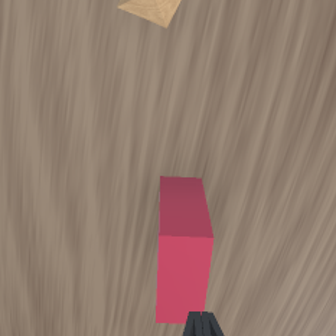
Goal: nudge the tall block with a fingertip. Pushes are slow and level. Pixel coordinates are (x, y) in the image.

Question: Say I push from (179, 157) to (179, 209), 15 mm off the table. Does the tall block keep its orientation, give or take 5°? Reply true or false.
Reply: true
